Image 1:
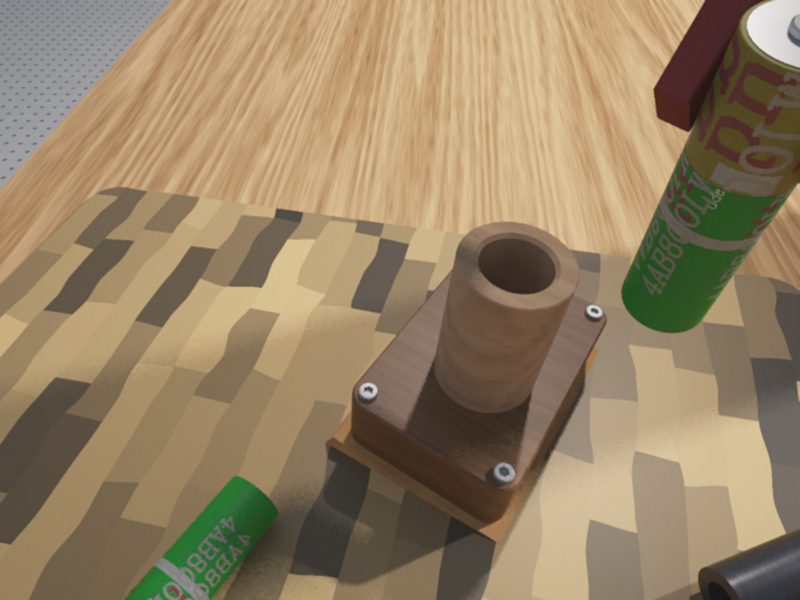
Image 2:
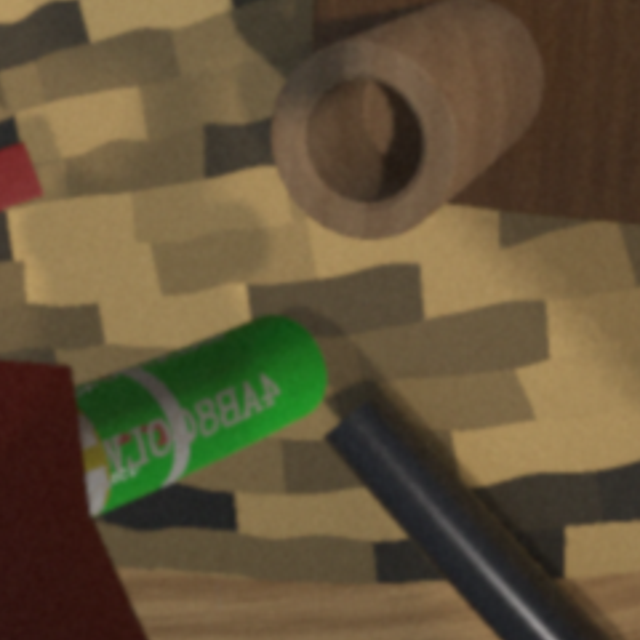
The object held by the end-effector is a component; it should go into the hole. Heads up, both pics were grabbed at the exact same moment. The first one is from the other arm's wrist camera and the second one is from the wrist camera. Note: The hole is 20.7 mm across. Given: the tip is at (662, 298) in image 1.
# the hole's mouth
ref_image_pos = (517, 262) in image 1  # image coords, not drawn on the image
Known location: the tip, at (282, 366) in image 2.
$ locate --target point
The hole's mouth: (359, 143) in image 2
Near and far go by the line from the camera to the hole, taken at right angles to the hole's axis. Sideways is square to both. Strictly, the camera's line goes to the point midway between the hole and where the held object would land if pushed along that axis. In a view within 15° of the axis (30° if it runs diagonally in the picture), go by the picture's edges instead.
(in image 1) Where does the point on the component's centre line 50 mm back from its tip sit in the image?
(763, 121)
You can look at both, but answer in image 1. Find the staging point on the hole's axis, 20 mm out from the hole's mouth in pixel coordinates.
(536, 203)
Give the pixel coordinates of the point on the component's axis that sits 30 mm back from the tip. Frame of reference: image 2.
(139, 428)
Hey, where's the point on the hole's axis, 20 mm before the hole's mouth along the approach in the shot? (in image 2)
(299, 178)
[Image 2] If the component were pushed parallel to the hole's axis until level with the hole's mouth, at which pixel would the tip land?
(322, 335)
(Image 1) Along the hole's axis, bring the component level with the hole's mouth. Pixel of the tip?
(640, 335)
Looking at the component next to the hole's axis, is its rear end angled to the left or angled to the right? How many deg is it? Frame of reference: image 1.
left, 3 deg
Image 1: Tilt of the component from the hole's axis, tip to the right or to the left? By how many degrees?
right, 3 deg
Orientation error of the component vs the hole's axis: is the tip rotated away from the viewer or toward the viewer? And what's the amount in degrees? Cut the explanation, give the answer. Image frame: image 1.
away, 10 deg
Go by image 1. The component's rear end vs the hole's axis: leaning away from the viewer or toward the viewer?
toward
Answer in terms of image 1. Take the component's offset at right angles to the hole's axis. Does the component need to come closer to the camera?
No.
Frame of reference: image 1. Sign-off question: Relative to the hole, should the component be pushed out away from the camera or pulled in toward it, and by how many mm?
Out away from the camera, 7 mm
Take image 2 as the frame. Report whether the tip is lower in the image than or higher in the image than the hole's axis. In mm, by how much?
lower, 23 mm
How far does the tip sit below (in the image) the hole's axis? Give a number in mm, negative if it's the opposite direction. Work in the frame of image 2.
+23
